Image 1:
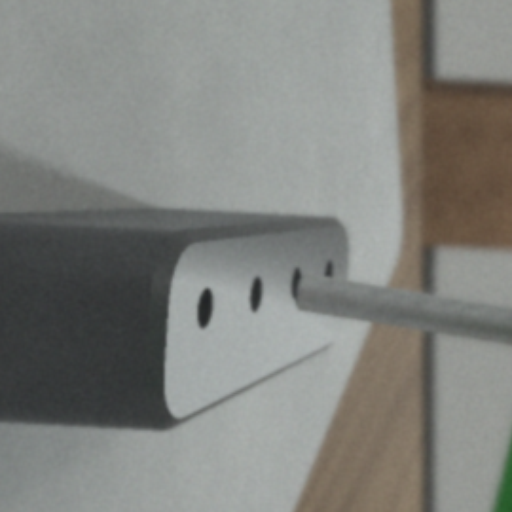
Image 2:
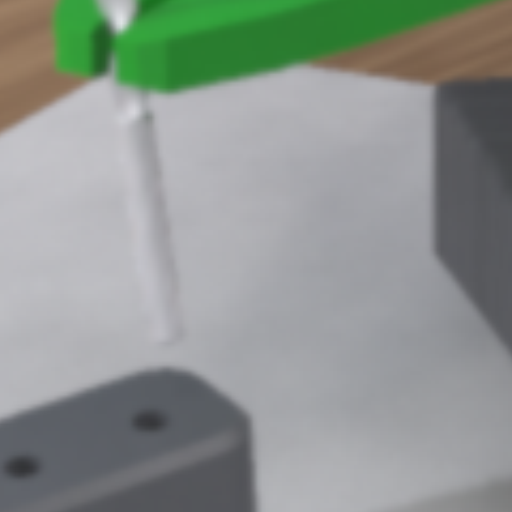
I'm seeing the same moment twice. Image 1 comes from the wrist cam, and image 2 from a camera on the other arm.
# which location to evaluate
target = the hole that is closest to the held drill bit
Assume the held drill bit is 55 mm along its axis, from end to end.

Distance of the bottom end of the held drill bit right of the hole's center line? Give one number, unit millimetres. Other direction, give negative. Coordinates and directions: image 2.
2.5
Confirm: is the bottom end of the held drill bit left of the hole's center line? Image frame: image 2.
no
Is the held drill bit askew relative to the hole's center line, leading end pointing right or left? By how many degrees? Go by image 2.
4° right
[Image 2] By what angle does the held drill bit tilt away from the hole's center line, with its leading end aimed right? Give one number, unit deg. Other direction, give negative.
4
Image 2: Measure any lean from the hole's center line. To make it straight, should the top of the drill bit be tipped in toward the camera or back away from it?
It should be tipped 6 degrees in toward the camera.
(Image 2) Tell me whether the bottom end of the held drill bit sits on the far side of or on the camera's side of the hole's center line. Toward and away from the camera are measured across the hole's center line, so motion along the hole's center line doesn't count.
camera's side
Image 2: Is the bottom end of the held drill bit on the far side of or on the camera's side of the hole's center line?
camera's side
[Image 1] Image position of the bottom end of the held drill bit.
[300, 291]
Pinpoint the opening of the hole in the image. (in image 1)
[205, 308]
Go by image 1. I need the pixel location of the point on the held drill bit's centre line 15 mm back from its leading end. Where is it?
[440, 314]
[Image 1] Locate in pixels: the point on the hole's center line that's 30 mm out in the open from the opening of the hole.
[485, 322]
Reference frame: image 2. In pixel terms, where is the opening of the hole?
[151, 420]
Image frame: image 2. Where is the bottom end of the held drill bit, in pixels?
[167, 339]
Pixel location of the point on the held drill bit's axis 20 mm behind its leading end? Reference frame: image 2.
[139, 160]
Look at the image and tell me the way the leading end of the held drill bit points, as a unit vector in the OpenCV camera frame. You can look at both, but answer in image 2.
[0.10, 0.85, 0.52]
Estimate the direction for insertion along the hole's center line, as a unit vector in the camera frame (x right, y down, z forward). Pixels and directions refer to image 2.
[0.02, 0.80, 0.60]
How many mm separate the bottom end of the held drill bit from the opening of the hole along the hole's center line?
10.5 mm
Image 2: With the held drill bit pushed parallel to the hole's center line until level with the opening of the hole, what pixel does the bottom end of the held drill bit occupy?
[175, 425]
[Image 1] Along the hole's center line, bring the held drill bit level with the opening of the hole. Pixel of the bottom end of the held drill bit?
[201, 286]
